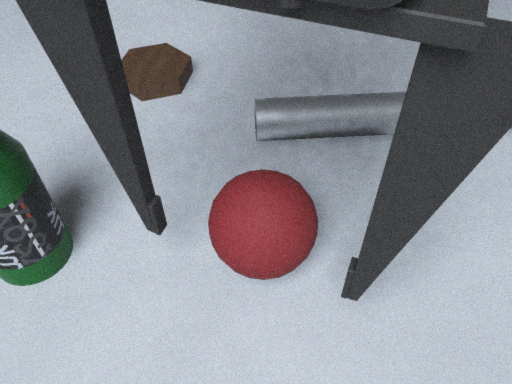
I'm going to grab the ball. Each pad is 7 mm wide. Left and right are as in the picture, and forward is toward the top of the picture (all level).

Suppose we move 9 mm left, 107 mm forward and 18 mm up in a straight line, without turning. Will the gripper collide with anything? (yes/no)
no
